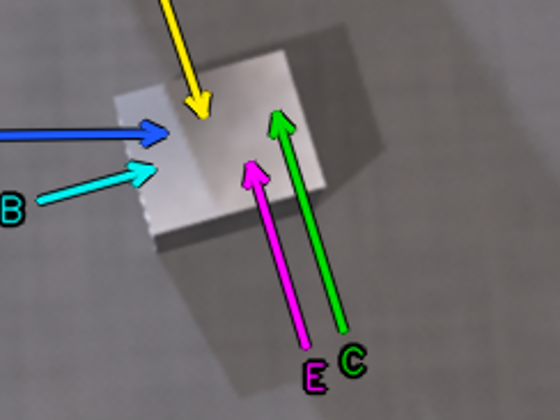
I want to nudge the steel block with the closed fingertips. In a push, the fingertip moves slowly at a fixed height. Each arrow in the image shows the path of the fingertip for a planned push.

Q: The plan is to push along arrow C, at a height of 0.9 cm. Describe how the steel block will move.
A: It slides, and turns counterclockwise by about 50° (seen from above).

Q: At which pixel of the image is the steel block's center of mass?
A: (217, 156)

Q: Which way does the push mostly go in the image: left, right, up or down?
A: up
